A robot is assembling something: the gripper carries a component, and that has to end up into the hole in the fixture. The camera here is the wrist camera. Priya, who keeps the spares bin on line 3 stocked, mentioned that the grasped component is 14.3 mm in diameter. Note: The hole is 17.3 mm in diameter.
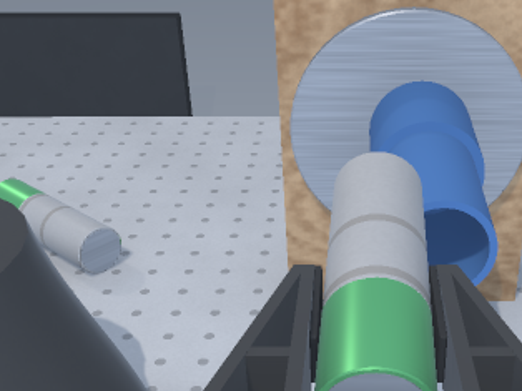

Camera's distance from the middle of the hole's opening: 14.3 cm

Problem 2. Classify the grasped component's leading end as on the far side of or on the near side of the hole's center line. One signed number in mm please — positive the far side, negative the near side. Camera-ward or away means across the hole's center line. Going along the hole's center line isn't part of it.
-16.5

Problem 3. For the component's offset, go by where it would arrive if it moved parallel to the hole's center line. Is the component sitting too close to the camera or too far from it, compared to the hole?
Too close
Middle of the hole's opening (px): (441, 251)
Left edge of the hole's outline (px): (393, 257)

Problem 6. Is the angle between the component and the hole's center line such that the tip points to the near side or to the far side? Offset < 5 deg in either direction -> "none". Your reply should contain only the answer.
none

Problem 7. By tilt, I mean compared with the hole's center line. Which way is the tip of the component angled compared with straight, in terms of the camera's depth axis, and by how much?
Toward the camera, 4°
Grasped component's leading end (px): (377, 190)

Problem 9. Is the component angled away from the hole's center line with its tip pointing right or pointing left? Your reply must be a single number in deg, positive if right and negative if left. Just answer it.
2

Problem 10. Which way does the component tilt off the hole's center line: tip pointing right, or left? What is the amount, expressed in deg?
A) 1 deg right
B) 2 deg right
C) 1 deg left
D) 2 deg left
B
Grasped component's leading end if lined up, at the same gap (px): (444, 269)
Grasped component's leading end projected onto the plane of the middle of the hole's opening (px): (376, 174)
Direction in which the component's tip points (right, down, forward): [0.03, -0.61, 0.79]
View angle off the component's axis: 30 deg
